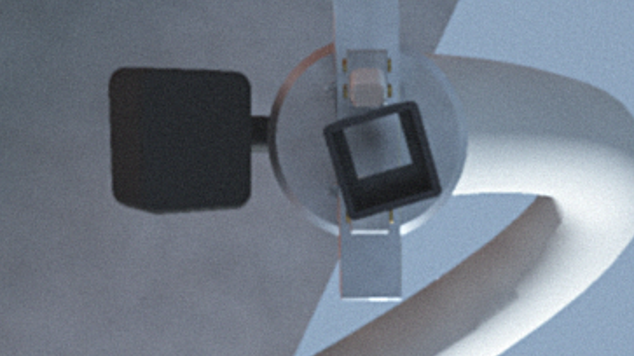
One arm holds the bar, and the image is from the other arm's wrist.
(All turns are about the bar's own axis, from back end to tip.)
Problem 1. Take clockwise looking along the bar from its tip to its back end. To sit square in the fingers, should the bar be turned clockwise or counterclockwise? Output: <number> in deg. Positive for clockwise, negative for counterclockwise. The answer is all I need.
16
